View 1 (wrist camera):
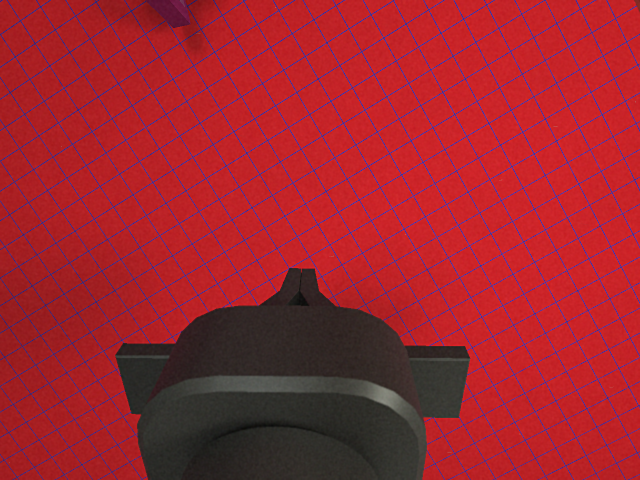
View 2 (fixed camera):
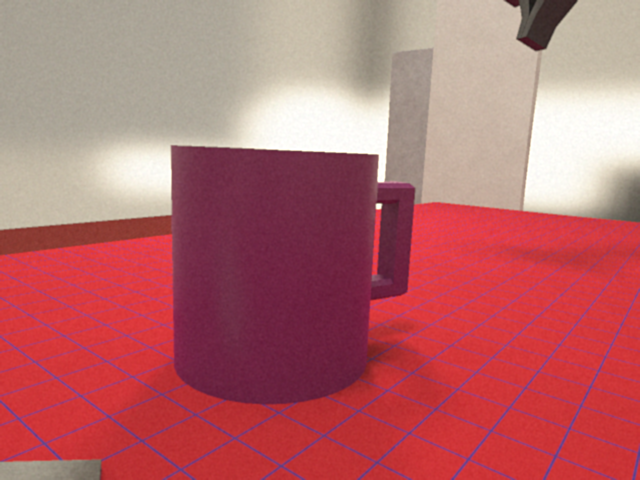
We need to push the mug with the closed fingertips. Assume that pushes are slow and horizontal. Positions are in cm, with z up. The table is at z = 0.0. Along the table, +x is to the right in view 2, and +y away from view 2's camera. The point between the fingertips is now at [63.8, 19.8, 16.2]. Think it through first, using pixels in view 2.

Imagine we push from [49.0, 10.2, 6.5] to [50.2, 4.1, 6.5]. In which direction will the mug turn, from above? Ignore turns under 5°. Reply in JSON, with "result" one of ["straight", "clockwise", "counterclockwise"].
Center of mass: [287, 270]
Path: [312, 184] to [341, 195]
Looking along the push, its line passes 2.2 cm left of the center of mass.
Pushing on the left turns it clockwise.
Answer: {"result": "clockwise"}
